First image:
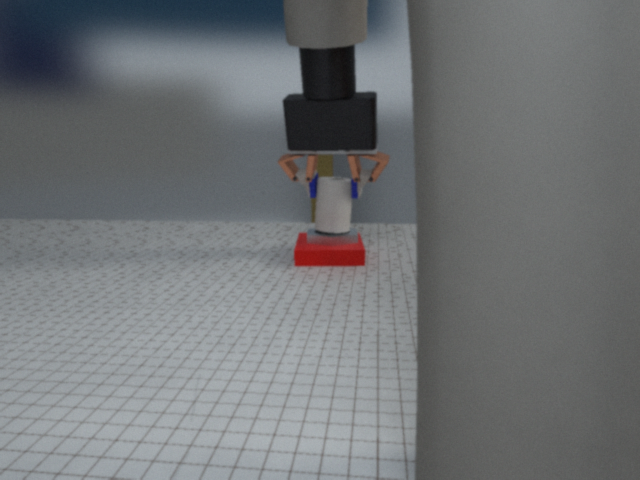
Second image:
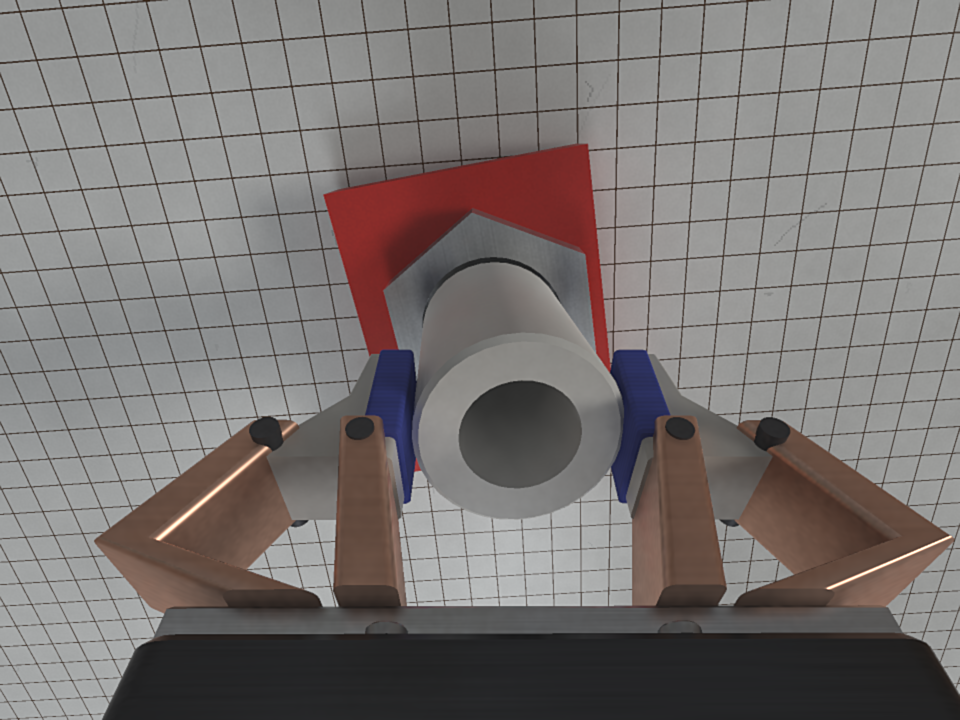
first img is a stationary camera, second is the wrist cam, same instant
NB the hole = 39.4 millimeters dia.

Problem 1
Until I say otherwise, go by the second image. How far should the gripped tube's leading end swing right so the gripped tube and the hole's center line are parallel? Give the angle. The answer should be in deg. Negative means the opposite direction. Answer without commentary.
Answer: +4
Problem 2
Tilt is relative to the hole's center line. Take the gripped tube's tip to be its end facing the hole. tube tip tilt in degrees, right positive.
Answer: -4
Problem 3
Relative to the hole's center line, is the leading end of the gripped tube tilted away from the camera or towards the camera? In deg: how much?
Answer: 0°
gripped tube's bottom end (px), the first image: [332, 228]
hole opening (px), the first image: [332, 231]
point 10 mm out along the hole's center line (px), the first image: [332, 222]
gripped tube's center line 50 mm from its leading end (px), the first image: [335, 183]
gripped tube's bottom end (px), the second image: [493, 332]
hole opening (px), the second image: [493, 327]
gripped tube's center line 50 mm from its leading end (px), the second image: [517, 422]
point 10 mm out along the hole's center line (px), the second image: [493, 340]
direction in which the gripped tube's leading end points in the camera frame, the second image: [-0.08, -0.38, 0.92]
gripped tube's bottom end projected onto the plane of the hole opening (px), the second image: [493, 328]
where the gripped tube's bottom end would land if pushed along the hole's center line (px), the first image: [332, 231]
